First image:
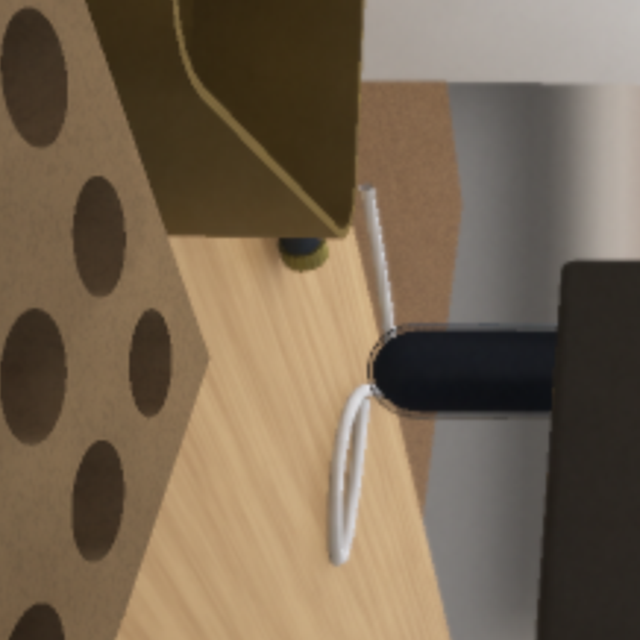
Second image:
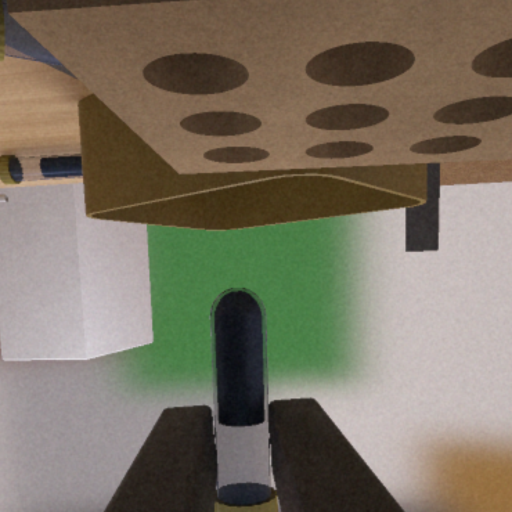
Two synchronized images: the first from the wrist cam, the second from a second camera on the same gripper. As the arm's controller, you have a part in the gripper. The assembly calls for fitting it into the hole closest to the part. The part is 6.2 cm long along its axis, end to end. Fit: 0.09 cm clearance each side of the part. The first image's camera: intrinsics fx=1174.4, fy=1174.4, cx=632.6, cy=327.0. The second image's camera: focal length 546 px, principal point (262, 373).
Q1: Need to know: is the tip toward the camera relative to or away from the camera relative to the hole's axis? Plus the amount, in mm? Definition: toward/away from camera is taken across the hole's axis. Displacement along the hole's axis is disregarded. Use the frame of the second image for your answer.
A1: 0 mm
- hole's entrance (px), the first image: (151, 363)
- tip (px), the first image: (368, 370)
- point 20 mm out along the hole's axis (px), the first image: (287, 364)
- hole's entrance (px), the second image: (236, 155)
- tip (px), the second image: (237, 287)
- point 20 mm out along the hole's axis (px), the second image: (239, 239)
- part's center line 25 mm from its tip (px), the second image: (240, 385)
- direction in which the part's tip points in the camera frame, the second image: [-0.03, -0.99, -0.15]
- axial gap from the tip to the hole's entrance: 32 mm
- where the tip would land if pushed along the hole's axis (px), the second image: (232, 155)
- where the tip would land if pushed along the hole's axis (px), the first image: (152, 368)
